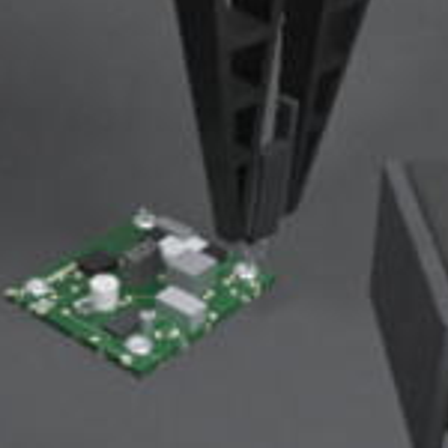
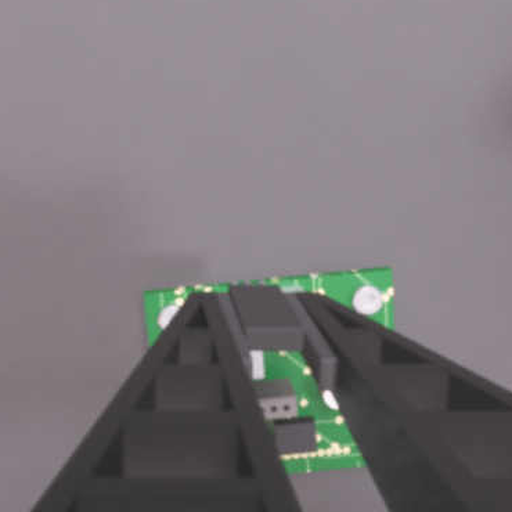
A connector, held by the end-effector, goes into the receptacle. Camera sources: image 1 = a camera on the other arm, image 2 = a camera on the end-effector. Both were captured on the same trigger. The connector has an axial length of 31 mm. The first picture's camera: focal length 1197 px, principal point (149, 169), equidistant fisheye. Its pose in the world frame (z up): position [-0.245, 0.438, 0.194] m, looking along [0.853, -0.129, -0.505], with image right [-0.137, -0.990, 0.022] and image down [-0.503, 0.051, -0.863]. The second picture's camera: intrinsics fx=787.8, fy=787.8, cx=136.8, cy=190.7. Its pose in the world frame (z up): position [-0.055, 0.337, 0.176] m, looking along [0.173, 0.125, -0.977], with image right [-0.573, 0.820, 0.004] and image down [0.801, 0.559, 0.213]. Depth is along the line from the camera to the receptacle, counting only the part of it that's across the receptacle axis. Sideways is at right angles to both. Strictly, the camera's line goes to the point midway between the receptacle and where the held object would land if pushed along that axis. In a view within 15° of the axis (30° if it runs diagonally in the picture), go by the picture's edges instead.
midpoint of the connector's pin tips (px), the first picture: (254, 263)
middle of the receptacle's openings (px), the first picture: (142, 248)
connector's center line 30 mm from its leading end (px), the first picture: (271, 150)
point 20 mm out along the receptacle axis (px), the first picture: (144, 177)
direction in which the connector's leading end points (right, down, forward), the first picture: [-0.07, 0.84, 0.53]
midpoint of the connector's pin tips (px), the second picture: (247, 282)
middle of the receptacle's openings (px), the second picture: (273, 409)
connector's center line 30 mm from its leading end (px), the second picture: (273, 338)
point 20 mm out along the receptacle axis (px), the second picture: (293, 465)
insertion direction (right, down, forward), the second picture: [0.00, -0.21, 0.98]
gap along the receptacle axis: 8 mm
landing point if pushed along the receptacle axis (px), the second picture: (241, 269)
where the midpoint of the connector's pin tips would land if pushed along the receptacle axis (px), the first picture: (251, 290)
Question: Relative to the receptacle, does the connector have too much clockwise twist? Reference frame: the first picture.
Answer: Yes.
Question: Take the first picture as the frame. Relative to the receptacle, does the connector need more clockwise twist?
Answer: No.
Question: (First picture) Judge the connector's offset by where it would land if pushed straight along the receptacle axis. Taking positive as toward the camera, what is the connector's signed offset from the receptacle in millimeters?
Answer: +15 mm
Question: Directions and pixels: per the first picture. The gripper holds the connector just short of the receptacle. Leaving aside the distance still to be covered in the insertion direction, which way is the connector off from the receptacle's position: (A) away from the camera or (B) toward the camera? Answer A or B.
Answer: B
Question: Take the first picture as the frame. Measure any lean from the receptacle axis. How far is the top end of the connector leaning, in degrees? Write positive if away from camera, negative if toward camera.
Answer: -2°
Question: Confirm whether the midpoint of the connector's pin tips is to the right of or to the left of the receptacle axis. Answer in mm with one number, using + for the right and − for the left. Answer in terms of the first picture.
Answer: 26
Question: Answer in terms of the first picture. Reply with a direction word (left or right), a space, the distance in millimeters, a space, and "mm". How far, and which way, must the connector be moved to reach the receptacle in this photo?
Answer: left 26 mm
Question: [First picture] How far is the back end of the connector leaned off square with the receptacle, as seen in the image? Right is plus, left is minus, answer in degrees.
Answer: 3°
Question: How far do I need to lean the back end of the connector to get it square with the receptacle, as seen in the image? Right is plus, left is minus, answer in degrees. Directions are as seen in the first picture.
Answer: -3°
